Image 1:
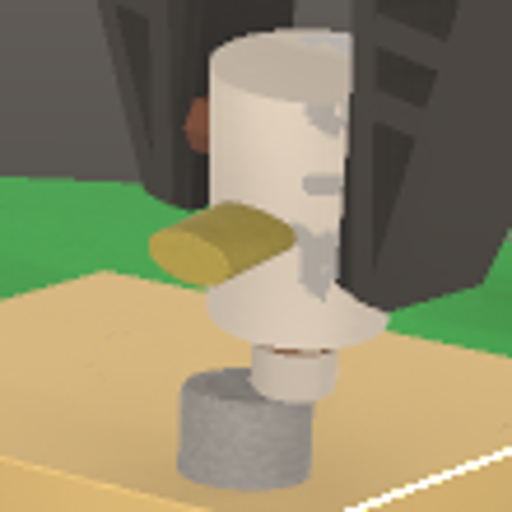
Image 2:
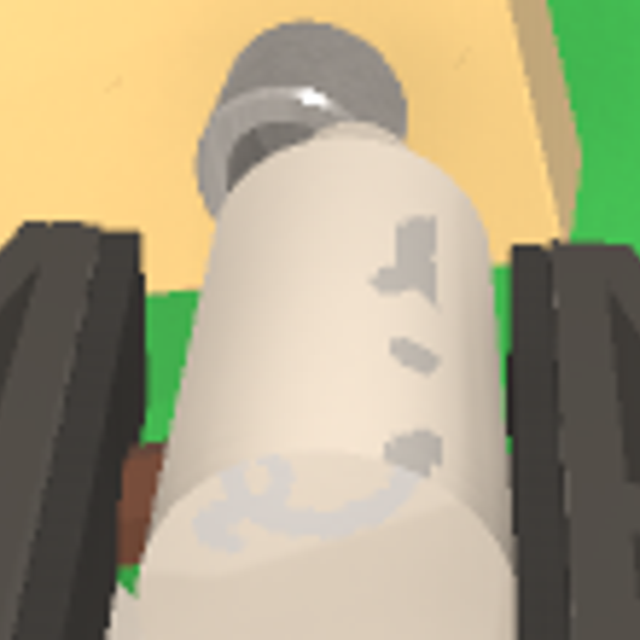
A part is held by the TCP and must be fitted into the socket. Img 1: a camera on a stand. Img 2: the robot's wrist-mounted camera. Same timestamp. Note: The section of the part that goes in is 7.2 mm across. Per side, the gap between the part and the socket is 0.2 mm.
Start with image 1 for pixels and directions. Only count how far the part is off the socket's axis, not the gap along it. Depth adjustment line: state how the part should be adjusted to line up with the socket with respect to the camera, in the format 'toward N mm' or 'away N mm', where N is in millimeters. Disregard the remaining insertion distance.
away 2.1 mm
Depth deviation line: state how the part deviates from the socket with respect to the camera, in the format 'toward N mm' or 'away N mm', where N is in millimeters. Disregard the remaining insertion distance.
toward 2.1 mm
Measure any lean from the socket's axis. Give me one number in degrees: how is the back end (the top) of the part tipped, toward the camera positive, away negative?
+9°
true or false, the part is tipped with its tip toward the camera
false
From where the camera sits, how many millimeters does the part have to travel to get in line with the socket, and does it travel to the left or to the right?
3.8 mm, to the left
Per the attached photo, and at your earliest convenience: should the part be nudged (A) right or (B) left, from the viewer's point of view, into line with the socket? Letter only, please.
B
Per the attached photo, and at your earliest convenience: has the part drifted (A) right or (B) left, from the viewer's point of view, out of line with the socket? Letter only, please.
A
